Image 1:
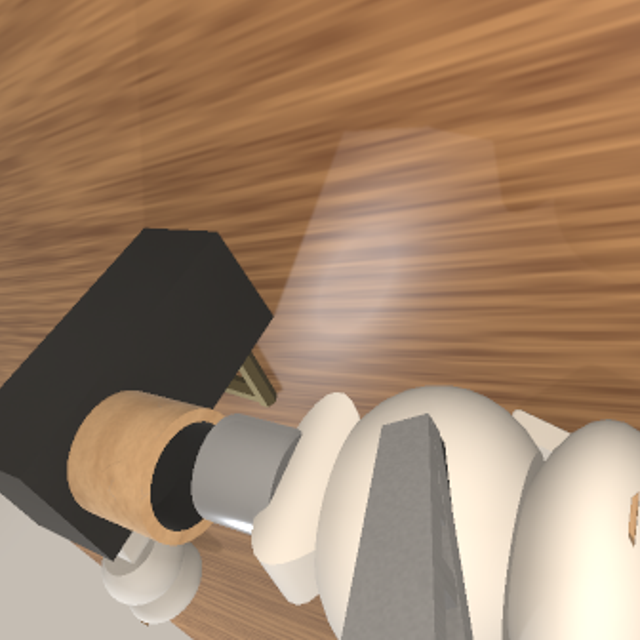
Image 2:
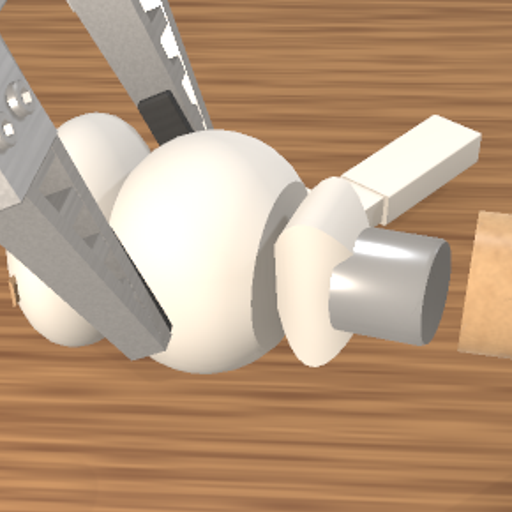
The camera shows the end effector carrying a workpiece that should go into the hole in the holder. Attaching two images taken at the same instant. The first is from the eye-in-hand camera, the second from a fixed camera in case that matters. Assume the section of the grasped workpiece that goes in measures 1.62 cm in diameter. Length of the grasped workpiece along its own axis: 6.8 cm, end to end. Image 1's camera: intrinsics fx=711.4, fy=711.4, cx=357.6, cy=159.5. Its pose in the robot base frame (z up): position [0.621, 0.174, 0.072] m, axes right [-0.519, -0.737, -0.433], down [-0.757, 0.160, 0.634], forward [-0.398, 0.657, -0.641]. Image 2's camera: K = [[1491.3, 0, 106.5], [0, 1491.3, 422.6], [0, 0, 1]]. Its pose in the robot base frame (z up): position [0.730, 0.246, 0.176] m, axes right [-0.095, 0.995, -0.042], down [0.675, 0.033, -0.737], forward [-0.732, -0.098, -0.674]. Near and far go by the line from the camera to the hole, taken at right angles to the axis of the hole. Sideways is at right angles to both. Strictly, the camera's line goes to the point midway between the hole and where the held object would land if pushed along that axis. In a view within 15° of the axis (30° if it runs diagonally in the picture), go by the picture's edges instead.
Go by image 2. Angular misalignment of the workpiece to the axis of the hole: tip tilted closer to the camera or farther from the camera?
Closer
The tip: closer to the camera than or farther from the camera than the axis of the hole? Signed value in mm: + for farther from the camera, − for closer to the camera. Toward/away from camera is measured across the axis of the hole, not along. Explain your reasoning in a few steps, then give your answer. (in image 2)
Image 2: tip at (436, 293), hole at (468, 281)
Image 1: tip at (222, 464), hole at (192, 475)
Let g be the gap along the axis, d the offset away from image 2's camera, and s the offset downward in image 2
s ≈ 2.4 mm
In image 2 it looks 4.3 mm out along the axis: 1.0 g - 0.01 d = 4.3
In image 1 it looks 3.9 mm out along the axis: 0.72 g + 0.66 d - 0.21 s = 3.9
Solving: g = 4.3 mm, d = 2.0 mm
Answer: 2.0
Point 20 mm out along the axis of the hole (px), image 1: (286, 507)
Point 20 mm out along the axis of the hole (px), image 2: (332, 263)
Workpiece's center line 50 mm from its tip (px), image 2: (133, 239)
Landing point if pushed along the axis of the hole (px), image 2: (466, 297)
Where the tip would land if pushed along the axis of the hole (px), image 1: (203, 458)
